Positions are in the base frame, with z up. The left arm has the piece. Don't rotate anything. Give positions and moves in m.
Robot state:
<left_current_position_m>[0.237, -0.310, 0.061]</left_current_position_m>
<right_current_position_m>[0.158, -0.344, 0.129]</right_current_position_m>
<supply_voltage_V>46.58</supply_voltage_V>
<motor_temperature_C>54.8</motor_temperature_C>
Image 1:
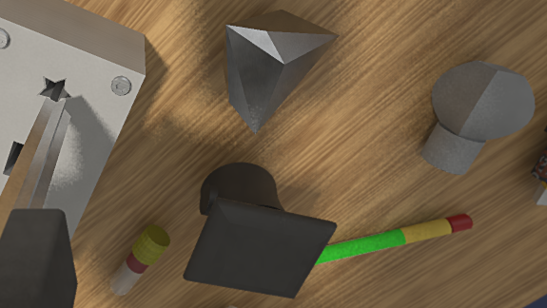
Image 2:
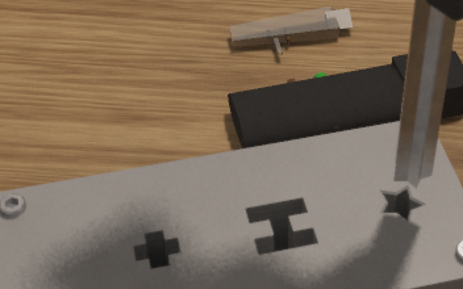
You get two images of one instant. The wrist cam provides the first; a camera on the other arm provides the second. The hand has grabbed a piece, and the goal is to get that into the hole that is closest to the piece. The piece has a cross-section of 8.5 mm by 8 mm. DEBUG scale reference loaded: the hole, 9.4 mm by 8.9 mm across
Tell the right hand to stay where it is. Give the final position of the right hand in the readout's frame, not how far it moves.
[0.158, -0.344, 0.129]
